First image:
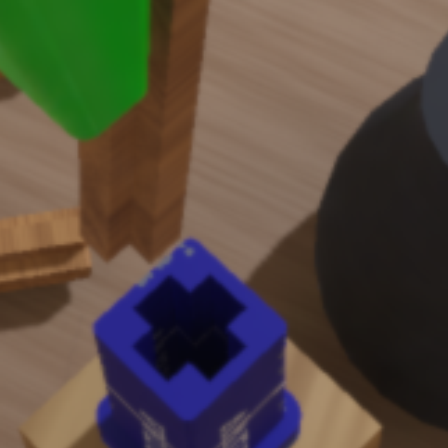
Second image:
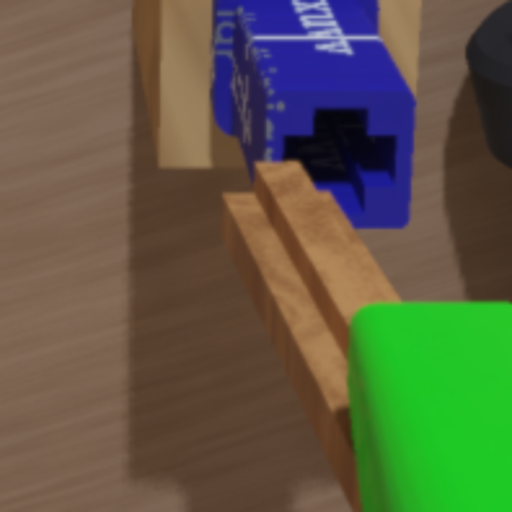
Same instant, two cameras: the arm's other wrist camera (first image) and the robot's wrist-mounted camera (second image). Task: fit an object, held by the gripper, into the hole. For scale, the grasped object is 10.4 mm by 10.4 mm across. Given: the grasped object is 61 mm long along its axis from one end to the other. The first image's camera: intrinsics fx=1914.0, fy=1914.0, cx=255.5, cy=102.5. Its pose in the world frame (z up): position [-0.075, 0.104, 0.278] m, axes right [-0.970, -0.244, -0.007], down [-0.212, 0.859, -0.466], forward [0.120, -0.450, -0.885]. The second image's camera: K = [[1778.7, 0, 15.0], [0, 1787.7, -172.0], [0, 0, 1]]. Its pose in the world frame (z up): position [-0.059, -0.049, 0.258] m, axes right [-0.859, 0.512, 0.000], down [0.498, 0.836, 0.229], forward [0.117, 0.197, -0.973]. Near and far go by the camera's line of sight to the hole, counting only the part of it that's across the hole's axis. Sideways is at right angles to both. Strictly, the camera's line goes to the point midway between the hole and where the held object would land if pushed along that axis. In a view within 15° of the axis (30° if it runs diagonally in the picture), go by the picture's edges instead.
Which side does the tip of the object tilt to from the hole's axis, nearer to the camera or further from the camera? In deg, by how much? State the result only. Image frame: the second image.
Further, 0.6 degrees
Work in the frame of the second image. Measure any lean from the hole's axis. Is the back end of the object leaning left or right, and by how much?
Right, 5.3°
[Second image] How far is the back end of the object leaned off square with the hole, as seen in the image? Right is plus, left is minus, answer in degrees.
5.3°
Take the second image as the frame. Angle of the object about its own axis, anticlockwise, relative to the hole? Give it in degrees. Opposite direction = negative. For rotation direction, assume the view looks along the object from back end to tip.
0.0
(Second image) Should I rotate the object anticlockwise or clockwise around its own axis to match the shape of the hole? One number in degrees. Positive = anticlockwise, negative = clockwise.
0.0
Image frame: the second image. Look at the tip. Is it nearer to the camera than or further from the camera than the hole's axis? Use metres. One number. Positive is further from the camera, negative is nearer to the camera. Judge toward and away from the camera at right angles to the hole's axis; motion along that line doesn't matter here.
-0.0038
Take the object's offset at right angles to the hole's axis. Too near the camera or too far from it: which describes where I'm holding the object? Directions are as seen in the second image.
Too near the camera.
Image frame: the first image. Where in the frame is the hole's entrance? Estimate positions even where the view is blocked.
(189, 327)
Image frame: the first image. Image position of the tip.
(130, 219)
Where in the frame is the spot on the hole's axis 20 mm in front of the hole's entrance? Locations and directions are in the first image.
(181, 253)
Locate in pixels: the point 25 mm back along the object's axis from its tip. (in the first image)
(136, 112)
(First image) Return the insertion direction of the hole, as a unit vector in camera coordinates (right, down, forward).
[0.01, 0.47, 0.88]
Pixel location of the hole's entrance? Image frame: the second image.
(339, 161)
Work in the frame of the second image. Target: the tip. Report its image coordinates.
(273, 210)
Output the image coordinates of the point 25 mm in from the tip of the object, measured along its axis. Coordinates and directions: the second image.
(341, 330)
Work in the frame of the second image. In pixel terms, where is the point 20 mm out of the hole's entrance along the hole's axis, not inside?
(377, 249)
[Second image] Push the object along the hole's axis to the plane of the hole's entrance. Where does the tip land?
(255, 154)
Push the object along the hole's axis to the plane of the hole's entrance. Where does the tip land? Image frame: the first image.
(138, 269)
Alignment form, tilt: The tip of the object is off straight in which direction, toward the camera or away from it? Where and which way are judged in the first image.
The tip is off straight by 2.3° away from the camera.
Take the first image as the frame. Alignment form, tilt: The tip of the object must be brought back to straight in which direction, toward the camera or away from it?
The tip must be brought back 2.3° toward the camera.
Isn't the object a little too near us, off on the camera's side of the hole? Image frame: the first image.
No
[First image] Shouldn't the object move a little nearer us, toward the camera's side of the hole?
Yes
